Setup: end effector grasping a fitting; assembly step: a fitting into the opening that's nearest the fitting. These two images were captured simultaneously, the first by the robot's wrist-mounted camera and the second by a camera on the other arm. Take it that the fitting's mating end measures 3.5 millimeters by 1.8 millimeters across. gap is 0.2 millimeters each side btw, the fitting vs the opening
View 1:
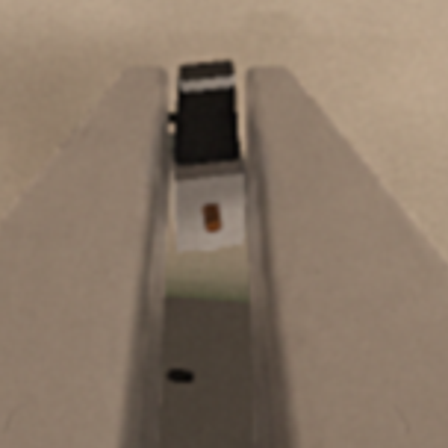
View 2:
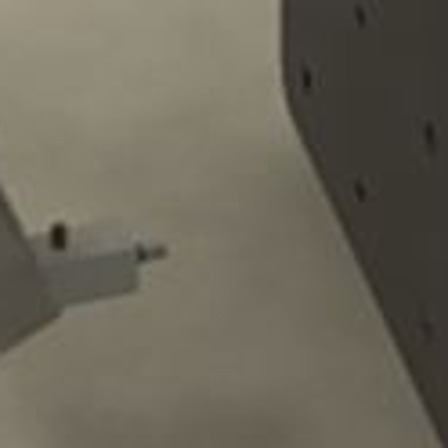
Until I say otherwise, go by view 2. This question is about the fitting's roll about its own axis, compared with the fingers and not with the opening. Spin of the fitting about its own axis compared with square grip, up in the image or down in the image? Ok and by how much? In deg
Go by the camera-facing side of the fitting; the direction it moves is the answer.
Can't tell exactly from this view: probably between 13.0° up and 17.0° down. A closer look or another angle would help.
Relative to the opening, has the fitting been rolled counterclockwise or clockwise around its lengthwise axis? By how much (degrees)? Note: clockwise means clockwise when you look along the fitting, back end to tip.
Hard to tell from this view: probably between 9.0° clockwise and 21.0° counterclockwise. I'd look again from closer, or from another side.
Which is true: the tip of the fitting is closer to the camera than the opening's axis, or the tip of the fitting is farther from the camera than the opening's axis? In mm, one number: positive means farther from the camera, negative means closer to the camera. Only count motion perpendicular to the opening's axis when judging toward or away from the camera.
2
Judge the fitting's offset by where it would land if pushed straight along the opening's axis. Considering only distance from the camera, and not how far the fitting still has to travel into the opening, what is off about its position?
It is too far from the camera
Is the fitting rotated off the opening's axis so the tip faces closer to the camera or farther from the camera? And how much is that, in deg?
10.4° farther
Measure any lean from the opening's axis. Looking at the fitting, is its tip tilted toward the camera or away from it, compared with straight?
away
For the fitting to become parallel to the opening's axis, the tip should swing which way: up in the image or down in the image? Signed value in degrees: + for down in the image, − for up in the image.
0.5
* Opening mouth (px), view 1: (180, 375)
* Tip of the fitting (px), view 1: (206, 244)
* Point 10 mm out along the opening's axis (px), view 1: (189, 337)
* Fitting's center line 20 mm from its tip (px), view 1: (206, 153)
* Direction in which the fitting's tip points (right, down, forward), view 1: [0.00, 0.58, 0.81]
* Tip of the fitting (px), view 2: (162, 247)
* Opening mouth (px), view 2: (360, 192)
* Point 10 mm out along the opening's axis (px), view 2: (288, 205)
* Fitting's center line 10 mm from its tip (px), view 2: (89, 262)
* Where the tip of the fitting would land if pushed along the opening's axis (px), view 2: (360, 210)
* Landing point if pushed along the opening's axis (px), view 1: (178, 358)
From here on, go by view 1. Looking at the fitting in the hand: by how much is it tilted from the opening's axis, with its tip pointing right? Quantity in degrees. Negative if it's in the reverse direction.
6.9
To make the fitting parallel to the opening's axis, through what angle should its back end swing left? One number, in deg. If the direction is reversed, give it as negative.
-6.9
